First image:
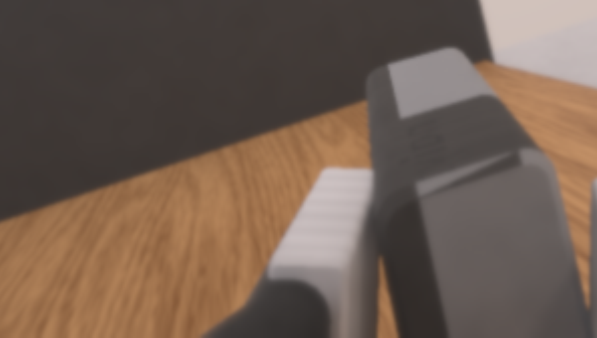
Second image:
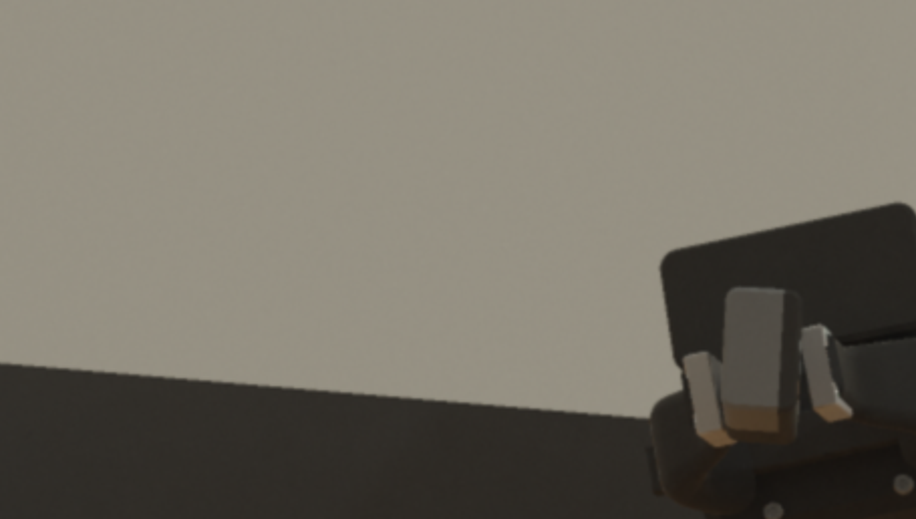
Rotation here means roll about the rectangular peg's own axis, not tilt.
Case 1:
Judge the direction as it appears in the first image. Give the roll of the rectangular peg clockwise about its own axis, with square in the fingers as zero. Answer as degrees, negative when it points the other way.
-15
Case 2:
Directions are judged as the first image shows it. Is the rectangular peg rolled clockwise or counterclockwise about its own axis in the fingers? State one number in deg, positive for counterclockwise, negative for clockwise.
15
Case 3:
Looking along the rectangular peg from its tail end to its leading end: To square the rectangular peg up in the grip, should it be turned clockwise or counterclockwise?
Clockwise
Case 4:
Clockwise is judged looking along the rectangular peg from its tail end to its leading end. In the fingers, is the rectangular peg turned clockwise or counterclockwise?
Counterclockwise
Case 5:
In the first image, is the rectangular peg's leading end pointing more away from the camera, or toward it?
Away
